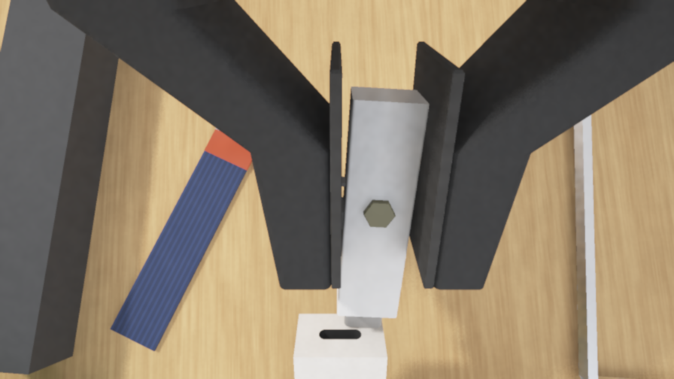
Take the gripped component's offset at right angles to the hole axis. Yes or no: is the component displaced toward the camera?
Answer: No

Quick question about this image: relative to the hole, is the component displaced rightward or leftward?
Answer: It's displaced rightward.

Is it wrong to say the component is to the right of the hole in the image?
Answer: No

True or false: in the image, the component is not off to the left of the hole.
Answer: True

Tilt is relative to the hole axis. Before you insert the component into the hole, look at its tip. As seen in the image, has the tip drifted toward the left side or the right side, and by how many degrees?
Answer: The left side, 3 degrees

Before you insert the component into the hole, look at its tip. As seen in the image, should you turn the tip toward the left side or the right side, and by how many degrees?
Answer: The right side, 3 degrees
